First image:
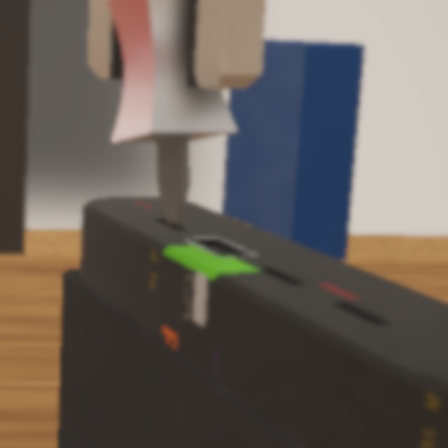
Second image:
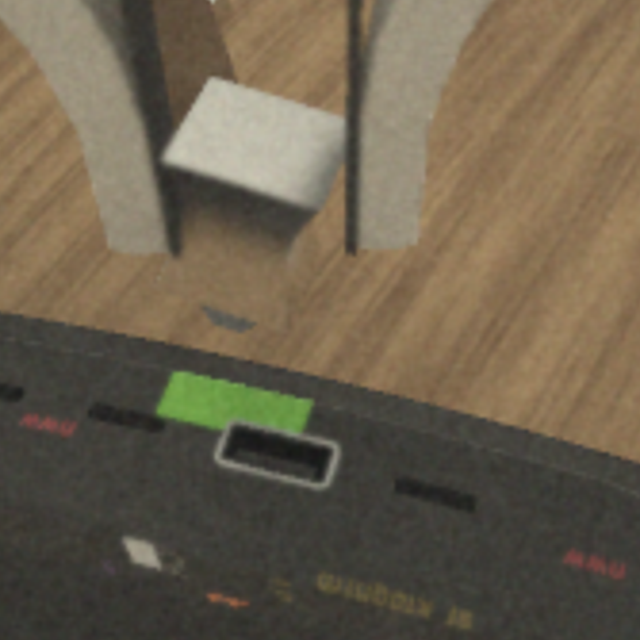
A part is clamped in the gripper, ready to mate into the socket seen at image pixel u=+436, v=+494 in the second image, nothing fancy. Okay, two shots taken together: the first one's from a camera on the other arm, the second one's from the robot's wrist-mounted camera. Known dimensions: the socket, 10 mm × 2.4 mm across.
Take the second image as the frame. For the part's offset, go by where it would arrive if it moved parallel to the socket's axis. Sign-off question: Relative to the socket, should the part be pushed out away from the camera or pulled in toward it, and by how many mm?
In toward the camera, 19.6 mm
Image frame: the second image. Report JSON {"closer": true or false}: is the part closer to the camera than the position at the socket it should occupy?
{"closer": false}
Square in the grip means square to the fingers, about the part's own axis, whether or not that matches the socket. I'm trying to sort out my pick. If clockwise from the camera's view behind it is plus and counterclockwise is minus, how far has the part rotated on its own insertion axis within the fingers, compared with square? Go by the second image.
17°
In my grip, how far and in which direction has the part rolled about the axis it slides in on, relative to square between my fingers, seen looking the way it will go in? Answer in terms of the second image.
17° clockwise
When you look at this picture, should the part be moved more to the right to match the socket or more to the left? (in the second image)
right
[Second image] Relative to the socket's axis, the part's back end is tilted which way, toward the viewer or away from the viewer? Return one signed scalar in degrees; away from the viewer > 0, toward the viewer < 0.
-3
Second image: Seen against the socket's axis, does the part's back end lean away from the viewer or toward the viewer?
Toward
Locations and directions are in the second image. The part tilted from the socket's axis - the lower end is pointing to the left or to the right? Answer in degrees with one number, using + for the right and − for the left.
-11
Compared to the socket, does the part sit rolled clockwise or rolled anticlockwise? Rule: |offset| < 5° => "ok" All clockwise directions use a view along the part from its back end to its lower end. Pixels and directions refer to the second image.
ok
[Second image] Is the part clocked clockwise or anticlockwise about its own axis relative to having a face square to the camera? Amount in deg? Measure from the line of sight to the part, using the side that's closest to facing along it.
Clockwise, 11°
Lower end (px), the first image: (174, 222)
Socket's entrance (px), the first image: (170, 224)
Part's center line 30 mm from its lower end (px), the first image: (167, 6)
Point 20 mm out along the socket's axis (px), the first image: (176, 105)
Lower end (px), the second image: (227, 326)
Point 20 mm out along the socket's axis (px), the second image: (455, 399)
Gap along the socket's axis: 5.9 mm
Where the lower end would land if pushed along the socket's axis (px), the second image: (231, 355)
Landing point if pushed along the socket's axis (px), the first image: (172, 264)
